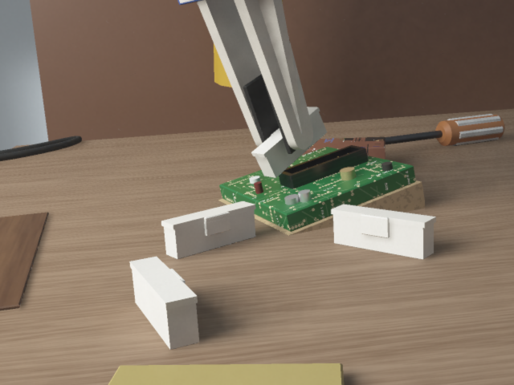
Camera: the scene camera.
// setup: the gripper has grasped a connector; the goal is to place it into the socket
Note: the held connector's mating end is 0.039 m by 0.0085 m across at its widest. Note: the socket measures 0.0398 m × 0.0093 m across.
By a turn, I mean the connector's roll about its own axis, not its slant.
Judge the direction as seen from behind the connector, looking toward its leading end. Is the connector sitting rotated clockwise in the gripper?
Yes

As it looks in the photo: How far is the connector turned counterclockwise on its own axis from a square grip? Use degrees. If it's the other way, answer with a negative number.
-9

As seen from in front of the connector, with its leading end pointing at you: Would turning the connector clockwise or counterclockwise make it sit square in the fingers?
Clockwise

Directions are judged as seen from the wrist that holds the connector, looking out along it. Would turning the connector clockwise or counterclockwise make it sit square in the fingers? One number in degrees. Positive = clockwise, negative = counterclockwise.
-9
